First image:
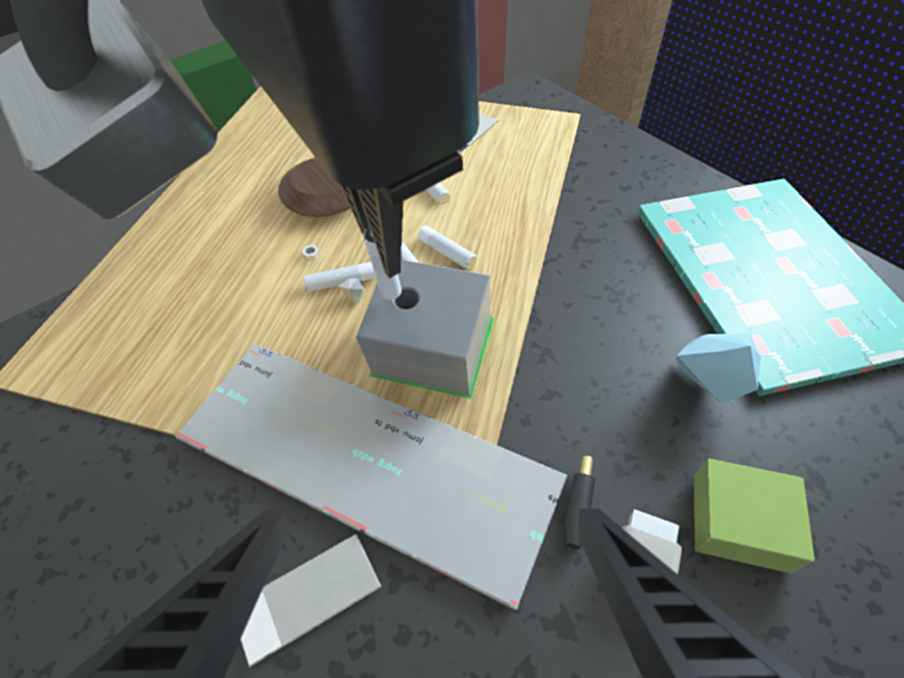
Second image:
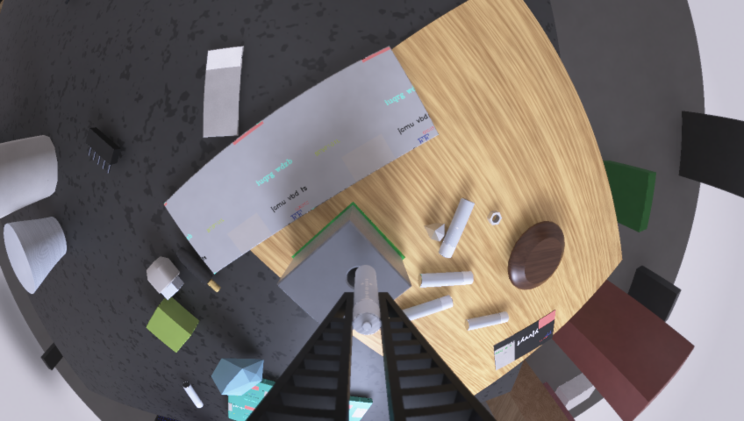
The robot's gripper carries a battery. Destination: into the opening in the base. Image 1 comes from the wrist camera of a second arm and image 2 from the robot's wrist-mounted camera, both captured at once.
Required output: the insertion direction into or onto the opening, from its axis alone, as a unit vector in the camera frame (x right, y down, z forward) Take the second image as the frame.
[-0.04, -0.20, 0.98]

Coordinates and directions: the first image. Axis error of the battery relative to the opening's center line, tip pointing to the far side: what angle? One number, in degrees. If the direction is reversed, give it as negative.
0

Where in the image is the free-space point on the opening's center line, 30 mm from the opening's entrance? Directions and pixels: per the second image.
(357, 307)

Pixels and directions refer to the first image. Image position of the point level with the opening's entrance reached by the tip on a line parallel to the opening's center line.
(393, 298)

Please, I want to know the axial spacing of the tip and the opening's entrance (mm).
6.5 mm

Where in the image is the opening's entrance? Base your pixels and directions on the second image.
(358, 278)

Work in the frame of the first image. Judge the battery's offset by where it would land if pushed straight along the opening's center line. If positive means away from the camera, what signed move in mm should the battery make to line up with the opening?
-1.8 mm

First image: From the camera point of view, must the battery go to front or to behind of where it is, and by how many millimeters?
To front, 1.8 mm

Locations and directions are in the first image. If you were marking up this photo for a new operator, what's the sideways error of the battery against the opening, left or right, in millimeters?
Left, 6.6 mm

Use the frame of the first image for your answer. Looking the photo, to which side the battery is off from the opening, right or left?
Left

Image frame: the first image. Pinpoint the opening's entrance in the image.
(406, 298)

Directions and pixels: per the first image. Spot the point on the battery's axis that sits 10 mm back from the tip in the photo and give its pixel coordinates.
(387, 279)

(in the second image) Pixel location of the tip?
(365, 274)

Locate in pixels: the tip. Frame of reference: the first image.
(391, 291)

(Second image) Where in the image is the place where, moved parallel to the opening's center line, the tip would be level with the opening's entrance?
(365, 268)
